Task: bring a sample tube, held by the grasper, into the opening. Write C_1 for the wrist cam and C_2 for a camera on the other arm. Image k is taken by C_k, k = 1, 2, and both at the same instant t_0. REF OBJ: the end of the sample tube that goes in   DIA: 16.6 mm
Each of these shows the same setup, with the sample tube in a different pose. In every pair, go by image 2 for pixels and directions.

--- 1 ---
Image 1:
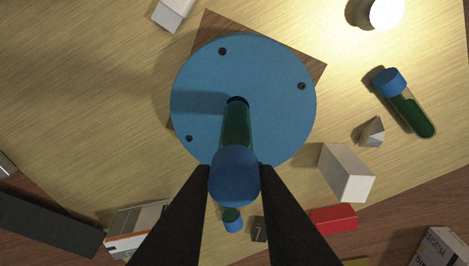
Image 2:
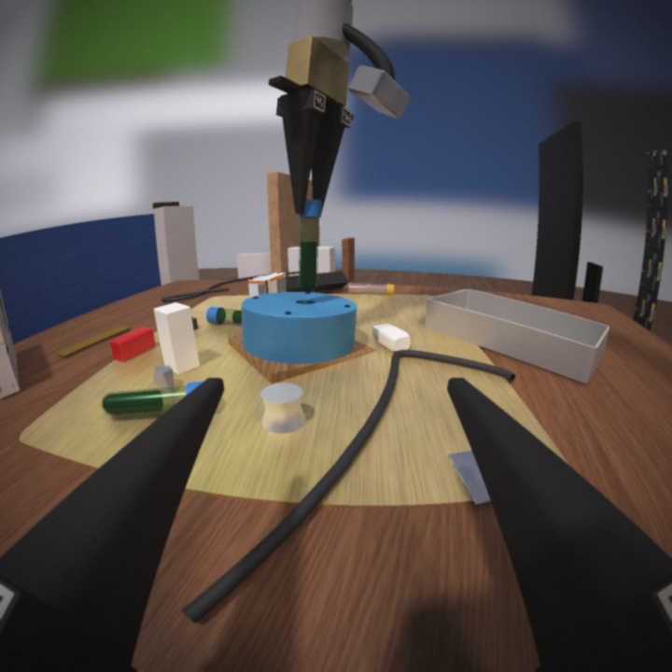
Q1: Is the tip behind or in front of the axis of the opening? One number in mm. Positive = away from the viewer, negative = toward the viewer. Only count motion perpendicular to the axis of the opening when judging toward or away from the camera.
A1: -1.5
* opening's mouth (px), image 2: [305, 302]
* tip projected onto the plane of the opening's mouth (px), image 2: [307, 302]
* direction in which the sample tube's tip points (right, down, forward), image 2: [-0.03, 0.96, 0.29]
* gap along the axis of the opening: 9.4 mm

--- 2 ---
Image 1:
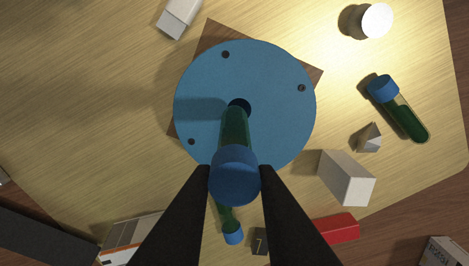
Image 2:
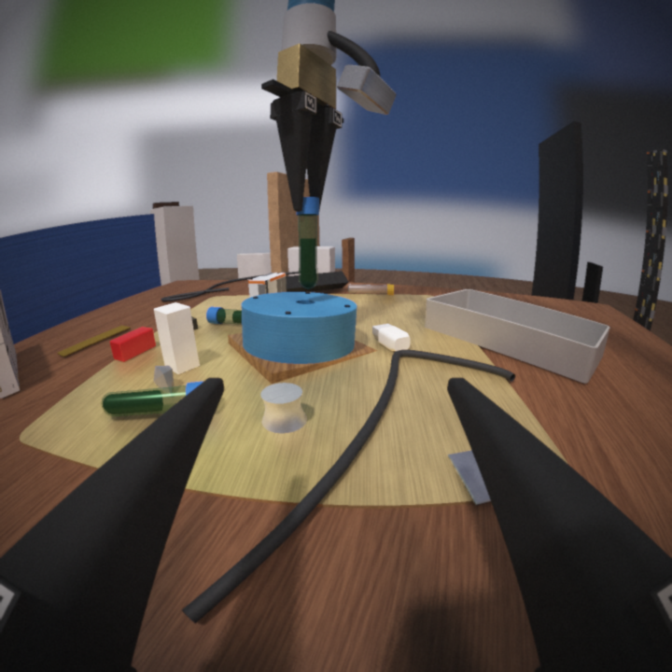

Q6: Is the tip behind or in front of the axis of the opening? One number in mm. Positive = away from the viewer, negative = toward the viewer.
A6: 2.7
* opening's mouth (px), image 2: [305, 302]
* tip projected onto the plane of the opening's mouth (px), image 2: [308, 301]
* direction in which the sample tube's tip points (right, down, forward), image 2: [0.00, 0.97, 0.26]
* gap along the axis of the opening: 12.0 mm

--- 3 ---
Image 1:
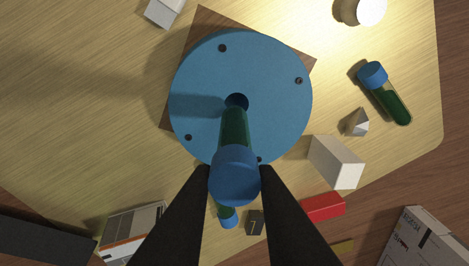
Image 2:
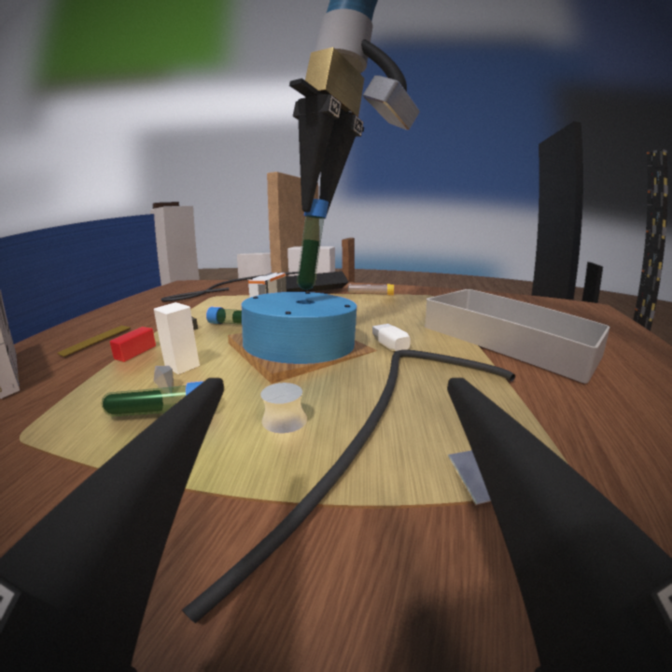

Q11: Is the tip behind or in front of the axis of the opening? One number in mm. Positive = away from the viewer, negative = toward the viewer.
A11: 3.9
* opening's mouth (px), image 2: [305, 302]
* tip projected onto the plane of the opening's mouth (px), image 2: [304, 301]
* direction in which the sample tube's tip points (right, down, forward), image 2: [-0.14, 0.96, 0.23]
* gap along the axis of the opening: 10.8 mm
